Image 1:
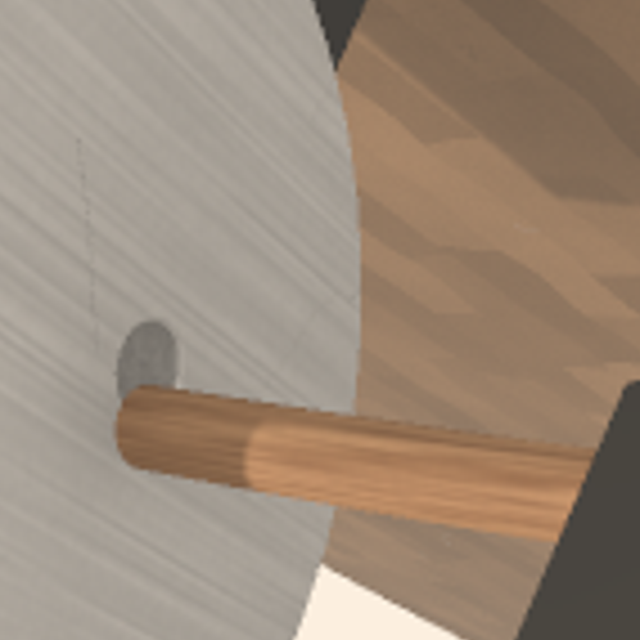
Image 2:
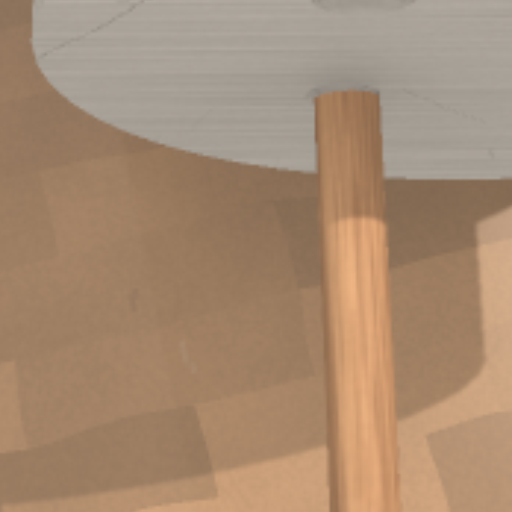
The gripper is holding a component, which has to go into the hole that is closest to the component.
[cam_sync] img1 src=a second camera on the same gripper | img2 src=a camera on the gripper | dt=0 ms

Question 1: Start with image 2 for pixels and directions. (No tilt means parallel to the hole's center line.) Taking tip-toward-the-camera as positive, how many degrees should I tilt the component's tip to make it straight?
-2 degrees

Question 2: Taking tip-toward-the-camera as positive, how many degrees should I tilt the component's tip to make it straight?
-2 degrees

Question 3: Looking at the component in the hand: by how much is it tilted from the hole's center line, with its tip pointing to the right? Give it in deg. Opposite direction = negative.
-1

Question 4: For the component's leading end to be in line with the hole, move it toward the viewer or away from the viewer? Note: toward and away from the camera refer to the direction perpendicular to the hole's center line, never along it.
away

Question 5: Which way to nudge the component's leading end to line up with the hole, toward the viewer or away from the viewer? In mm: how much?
away, 3.8 mm
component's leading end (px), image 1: (144, 426)
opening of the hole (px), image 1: (151, 367)
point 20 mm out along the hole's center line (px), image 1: (410, 421)
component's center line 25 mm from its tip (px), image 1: (485, 482)
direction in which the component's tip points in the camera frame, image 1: [-0.90, -0.02, 0.43]
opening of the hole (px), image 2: (341, 95)
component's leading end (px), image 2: (346, 98)
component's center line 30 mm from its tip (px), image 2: (364, 489)
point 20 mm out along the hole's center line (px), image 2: (349, 338)
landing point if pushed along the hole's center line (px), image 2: (346, 81)
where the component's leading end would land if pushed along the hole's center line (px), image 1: (127, 422)
